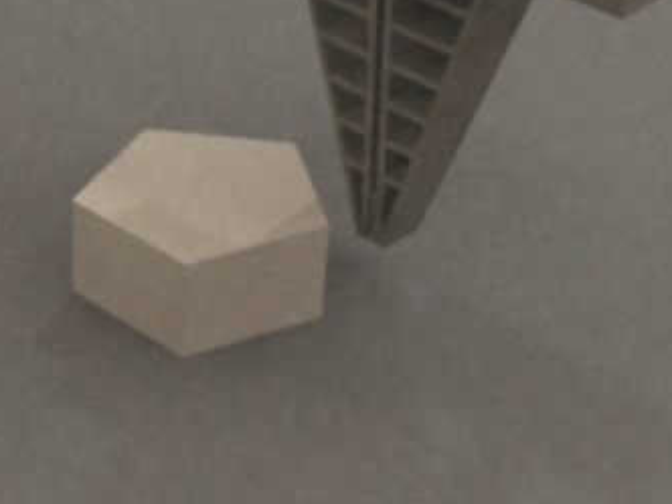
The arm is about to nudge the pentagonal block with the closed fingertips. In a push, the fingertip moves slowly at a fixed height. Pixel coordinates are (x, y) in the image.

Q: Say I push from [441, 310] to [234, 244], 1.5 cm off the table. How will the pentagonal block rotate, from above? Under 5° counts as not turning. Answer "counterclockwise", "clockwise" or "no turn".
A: no turn
